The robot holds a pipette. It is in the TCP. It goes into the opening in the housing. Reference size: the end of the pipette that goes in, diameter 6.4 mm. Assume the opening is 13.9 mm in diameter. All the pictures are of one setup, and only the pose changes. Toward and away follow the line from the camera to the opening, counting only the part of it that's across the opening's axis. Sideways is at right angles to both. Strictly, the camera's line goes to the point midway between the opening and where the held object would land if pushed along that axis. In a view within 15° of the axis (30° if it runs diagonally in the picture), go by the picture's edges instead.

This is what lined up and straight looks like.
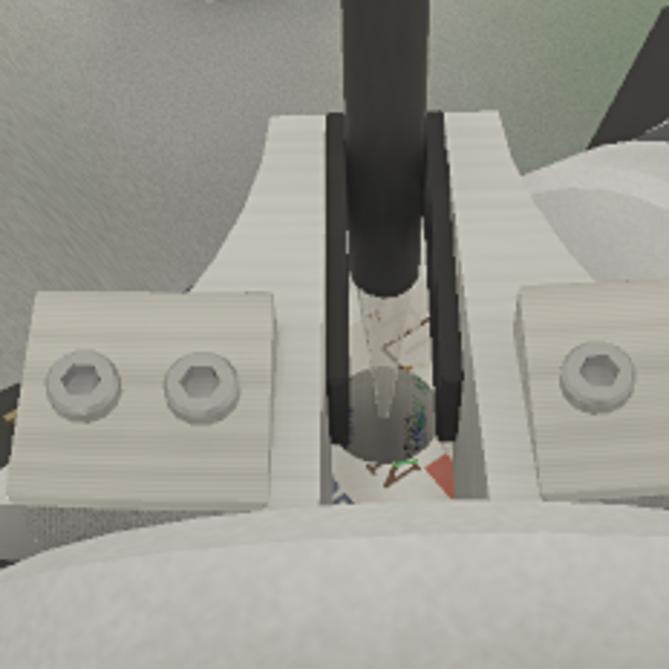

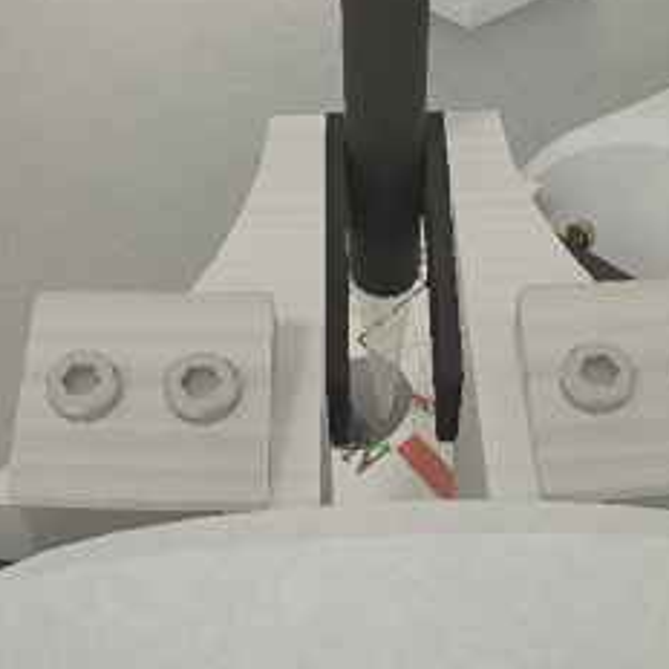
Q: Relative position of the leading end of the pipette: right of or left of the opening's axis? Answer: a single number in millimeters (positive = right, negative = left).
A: 1.9
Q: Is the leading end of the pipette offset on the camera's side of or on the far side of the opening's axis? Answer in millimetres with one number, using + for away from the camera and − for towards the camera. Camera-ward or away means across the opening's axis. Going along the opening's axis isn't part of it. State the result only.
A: -5.1
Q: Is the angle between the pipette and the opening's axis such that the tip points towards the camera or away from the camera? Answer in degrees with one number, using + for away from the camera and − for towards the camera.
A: 10
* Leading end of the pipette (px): (384,413)
